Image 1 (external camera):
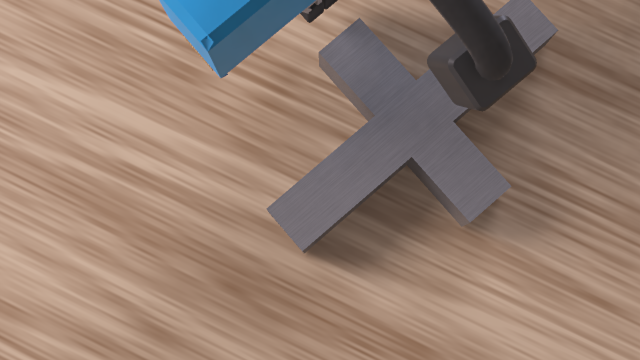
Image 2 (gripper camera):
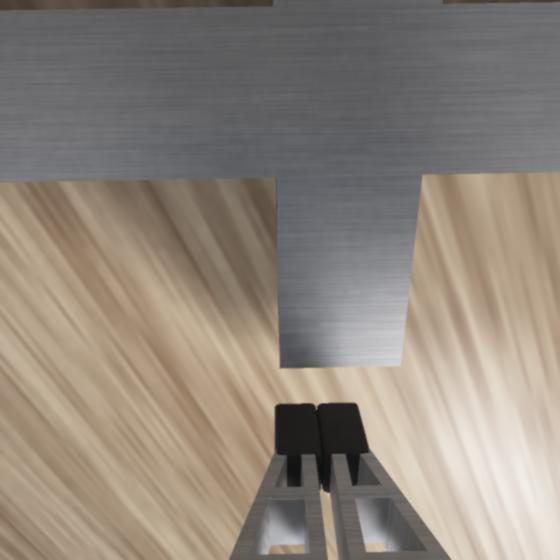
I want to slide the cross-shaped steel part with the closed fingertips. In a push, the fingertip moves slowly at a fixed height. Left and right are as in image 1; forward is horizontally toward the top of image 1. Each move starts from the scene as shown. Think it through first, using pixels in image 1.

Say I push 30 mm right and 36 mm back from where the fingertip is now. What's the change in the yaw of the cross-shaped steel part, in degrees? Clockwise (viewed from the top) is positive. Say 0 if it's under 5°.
Center of mass: (411, 123)
Path: (317, 1) to (377, 70)
Looking along the push, its line passes 4 mm left of the center of mass.
That leaves almost no lever to turn it.
Answer: 0

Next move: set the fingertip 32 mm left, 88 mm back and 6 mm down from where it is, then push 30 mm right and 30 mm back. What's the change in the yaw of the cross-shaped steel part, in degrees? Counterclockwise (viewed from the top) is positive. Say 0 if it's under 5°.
Center of mass: (411, 123)
Path: (252, 176) to (311, 236)
Looking along the push, its line passes 75 mm right of the center of mass.
Pushing on the right turns it counterclockwise.
Answer: 17

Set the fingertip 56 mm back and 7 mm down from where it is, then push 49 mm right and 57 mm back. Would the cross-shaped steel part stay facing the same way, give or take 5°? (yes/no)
Center of mass: (411, 123)
Path: (317, 113) to (417, 226)
Looking along the push, its line passes 32 mm right of the center of mass.
Pushing on the right turns it counterclockwise.
Answer: no

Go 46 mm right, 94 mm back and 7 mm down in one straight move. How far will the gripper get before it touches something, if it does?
Path of the gripper's tip: (317, 1) to (409, 188)
Height above the table: 20 mm to 12 mm
After 16 mm, a finger hits the cross-shaped steel part at (353, 23).
Answer: About 16 mm

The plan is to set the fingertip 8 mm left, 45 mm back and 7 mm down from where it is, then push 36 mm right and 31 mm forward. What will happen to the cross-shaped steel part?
Center of mass: (411, 123)
Path: (302, 91) to (372, 32)
Looking along the push, its line passes 49 mm left of the center of mass.
Pushing on the left turns it clockwise.
Answer: It slides, and turns clockwise by about 30° (seen from above).
